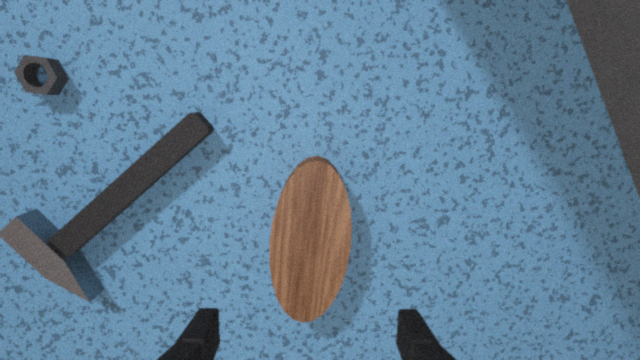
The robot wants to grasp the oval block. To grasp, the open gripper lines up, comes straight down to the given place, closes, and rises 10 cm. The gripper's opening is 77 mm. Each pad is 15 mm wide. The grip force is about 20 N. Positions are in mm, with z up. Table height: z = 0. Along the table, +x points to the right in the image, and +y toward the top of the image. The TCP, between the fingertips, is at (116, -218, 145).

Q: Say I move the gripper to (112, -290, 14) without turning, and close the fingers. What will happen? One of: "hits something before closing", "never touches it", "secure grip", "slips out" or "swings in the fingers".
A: slips out

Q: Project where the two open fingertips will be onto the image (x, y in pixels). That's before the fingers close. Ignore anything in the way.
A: (257, 312) and (351, 313)

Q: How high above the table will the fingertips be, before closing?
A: 14 mm

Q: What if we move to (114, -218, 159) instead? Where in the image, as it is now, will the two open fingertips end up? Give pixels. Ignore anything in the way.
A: (206, 348) and (399, 348)

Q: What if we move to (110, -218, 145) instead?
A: (205, 326) and (382, 327)
